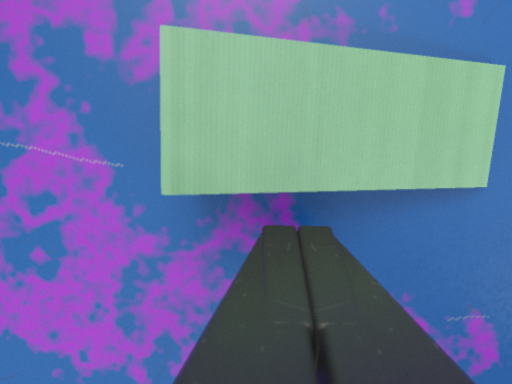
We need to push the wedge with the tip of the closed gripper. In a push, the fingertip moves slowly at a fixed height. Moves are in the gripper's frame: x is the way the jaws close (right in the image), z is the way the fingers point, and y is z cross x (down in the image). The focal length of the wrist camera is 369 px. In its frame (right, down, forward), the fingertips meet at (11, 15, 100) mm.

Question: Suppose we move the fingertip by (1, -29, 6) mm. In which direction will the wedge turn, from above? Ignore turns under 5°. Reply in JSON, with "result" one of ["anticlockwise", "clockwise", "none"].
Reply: {"result": "none"}

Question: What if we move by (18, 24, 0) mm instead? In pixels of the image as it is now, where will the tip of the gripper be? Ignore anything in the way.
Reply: (351, 318)

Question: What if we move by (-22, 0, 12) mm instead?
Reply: (217, 225)
